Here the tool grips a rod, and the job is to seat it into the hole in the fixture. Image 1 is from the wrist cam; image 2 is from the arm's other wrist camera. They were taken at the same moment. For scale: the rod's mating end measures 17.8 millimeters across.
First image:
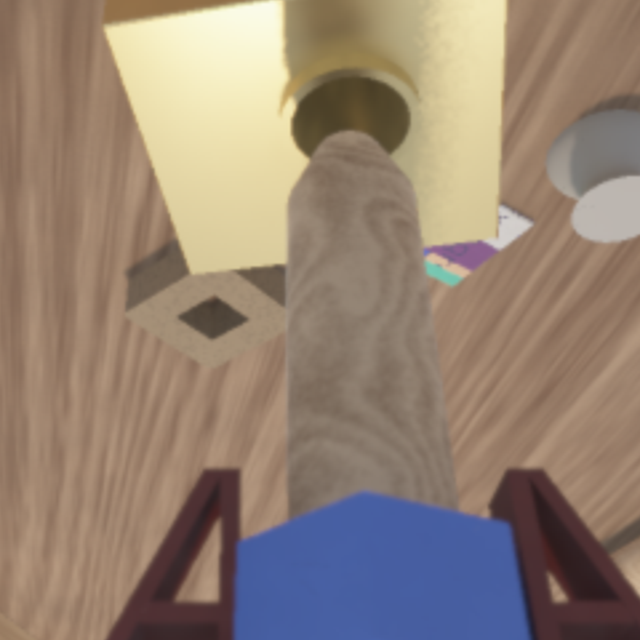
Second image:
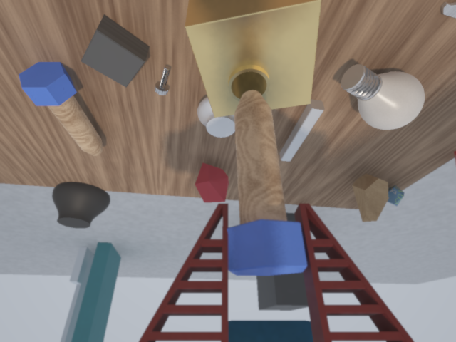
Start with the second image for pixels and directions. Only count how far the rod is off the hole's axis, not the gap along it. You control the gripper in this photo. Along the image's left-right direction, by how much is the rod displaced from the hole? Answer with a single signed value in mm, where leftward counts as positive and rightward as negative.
-0.8 mm

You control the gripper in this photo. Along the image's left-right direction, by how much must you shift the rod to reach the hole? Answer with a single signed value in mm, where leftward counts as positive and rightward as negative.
+0.8 mm

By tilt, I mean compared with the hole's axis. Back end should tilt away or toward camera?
toward

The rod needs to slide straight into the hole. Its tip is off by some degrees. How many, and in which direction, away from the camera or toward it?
5 degrees, toward the camera.

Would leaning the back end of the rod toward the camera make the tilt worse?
No
